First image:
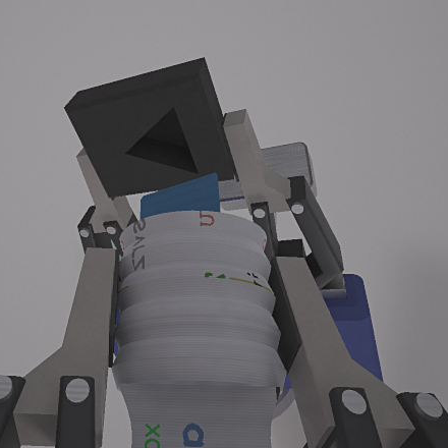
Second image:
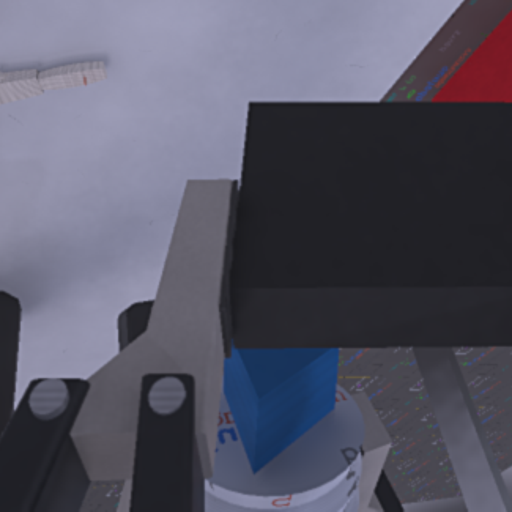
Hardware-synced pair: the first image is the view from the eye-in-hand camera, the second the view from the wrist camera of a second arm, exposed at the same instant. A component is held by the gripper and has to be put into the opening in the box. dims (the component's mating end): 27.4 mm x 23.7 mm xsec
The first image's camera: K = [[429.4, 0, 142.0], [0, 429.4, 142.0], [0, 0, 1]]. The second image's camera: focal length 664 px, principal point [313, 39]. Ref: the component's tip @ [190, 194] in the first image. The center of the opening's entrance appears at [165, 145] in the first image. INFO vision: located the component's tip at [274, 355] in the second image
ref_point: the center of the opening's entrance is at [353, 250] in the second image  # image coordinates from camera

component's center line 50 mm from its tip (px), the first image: [197, 370]
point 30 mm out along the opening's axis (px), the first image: [146, 192]
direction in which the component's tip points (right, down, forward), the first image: [0.03, -0.81, 0.59]
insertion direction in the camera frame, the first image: [0.25, -0.52, 0.81]
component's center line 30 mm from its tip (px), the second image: [267, 476]
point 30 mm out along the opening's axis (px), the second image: [346, 342]
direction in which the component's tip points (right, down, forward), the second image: [0.06, -0.99, -0.13]
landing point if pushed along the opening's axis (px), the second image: [272, 253]
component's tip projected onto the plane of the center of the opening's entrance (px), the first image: [204, 139]

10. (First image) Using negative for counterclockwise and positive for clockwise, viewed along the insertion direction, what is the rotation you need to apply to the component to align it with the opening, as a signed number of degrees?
-19°

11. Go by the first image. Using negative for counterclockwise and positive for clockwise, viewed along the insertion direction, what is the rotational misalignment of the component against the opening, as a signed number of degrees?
+19°

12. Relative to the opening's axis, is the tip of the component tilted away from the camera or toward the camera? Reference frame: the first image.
toward

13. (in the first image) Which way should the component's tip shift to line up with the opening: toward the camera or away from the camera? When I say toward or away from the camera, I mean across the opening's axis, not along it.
away

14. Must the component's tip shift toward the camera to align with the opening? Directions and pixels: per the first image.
no

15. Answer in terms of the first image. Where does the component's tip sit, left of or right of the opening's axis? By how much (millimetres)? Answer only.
right, 13.7 mm

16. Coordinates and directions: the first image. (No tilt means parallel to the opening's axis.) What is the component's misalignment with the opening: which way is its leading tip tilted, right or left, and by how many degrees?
Left, 16 degrees

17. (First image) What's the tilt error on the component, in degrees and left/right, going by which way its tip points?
16° left
